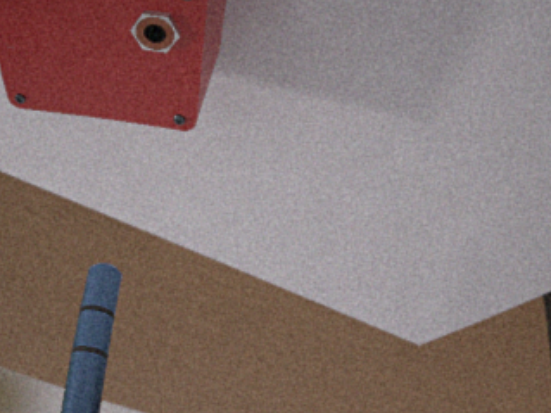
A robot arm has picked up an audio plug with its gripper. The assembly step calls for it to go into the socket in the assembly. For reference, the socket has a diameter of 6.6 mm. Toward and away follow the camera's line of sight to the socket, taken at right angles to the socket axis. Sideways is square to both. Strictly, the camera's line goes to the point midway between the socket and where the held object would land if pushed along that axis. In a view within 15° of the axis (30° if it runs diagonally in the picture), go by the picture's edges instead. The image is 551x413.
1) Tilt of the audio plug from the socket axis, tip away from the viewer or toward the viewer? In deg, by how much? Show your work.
Tip at (106, 269)
20 mm back along its center line: (86, 372)
If it were straight, that would be at (76, 372)
The difference has a component of 1.8 px toward the viewer
At about 1.62 px/mm, that's 1.8 / 1.62 = 1.1 mm
Its rear end leans asin(1.1 / 20) = 3° that way, so its tip points away from the viewer
Answer: away, 3°
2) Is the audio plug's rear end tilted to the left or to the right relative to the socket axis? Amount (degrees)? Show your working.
Tip at (106, 269)
20 mm back along its center line: (86, 372)
If it were straight, that would be at (76, 372)
The difference has a component of 9.5 px to the right
At about 5.96 px/mm, that's 9.5 / 5.96 = 1.6 mm
Its rear end leans asin(1.6 / 20) = 5° that way, so its tip points to the left
Answer: right, 5°
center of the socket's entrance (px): (154, 33)
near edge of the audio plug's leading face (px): (108, 263)
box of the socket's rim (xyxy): [143, 23, 166, 43]
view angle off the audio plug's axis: 60°
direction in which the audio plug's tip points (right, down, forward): [0.03, -0.87, 0.49]
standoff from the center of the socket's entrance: 73.7 mm
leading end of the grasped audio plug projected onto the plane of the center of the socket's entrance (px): (191, 35)
